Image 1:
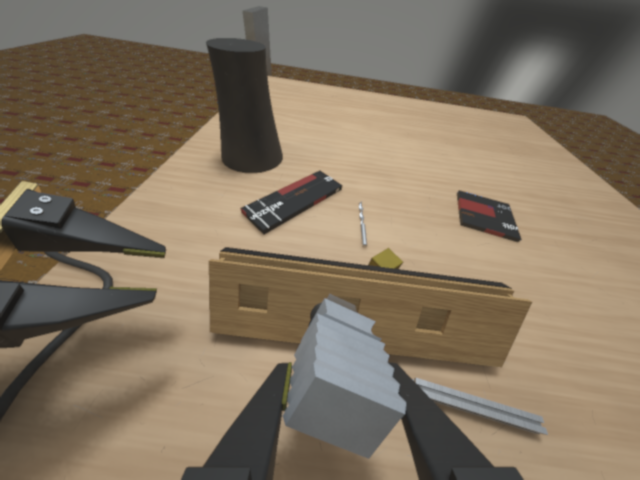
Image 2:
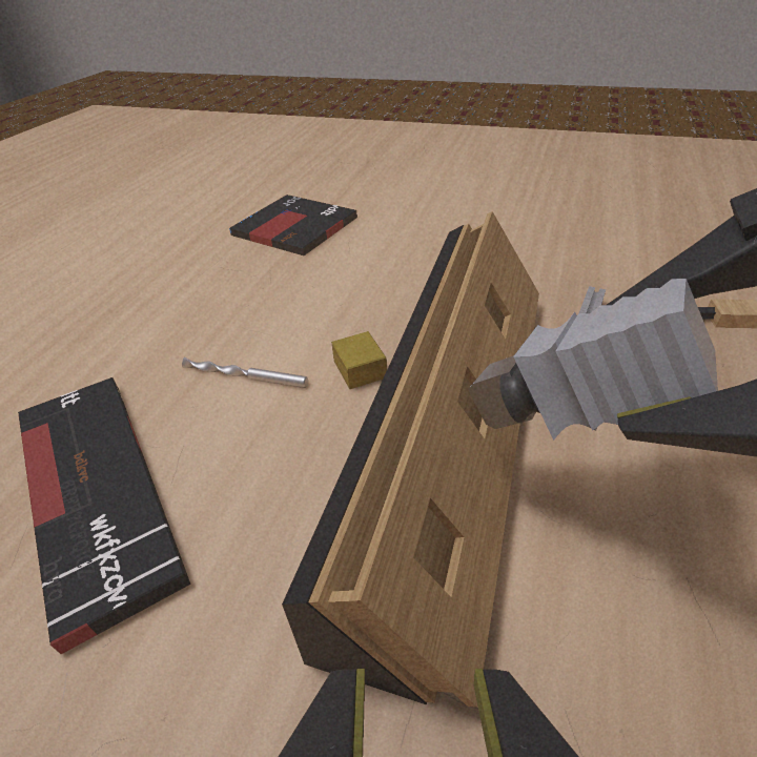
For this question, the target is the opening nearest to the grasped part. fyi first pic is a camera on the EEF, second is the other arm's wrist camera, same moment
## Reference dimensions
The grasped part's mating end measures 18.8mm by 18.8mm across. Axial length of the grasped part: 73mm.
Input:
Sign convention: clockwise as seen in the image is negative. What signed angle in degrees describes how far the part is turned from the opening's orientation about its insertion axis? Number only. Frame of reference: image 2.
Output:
-19
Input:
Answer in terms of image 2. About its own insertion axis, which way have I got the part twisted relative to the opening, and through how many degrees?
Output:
Clockwise, through 19 degrees.
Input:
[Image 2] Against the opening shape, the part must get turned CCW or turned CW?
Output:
CCW
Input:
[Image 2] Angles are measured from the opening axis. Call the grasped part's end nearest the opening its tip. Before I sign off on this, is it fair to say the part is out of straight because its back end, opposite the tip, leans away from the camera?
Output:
No
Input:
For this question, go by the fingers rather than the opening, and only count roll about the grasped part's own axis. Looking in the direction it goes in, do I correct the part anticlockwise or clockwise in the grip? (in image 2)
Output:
anticlockwise
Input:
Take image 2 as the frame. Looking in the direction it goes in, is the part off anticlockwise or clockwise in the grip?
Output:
clockwise
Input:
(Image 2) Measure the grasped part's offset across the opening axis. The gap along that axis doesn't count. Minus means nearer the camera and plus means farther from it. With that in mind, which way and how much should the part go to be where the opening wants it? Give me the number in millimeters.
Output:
+9.7 mm
